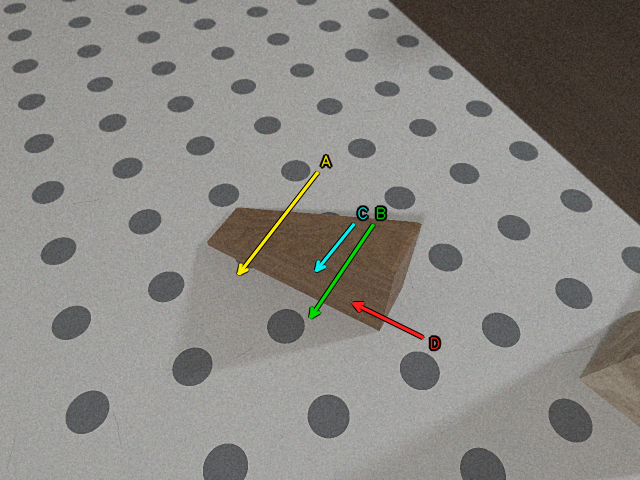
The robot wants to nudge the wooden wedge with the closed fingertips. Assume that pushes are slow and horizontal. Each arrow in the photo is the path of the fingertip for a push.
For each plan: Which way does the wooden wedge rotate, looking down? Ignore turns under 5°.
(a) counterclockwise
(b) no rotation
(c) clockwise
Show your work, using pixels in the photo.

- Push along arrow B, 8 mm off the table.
Center of mass: [328, 258]
Path: [373, 225] to [310, 316]
Looking along the push, its line passes 6 mm left of the center of mass.
Pushing on the left turns it clockwise.
Answer: c
